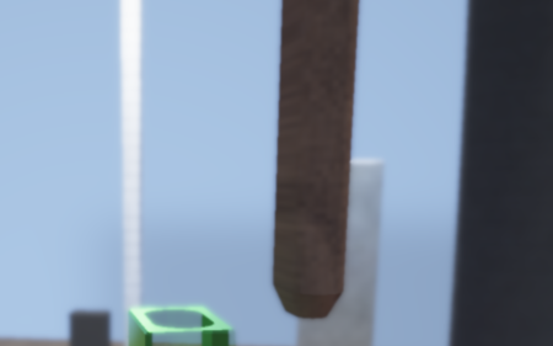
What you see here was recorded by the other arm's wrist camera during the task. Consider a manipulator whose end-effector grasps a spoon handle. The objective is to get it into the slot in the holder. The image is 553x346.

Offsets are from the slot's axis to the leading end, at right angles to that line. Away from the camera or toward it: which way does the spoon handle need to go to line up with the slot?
toward
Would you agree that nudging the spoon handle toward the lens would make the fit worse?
No
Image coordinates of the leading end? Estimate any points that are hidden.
[305, 313]
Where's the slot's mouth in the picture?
[178, 318]
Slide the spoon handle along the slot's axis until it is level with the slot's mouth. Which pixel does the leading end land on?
[305, 315]
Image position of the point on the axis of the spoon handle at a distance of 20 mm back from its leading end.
[311, 176]
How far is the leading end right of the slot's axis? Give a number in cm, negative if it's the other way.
1.88
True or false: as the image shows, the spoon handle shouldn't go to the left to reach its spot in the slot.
False
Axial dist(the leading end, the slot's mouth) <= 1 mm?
Yes
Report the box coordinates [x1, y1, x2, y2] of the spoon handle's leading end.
[284, 309, 327, 319]
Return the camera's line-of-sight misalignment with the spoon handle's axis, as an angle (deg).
80.6
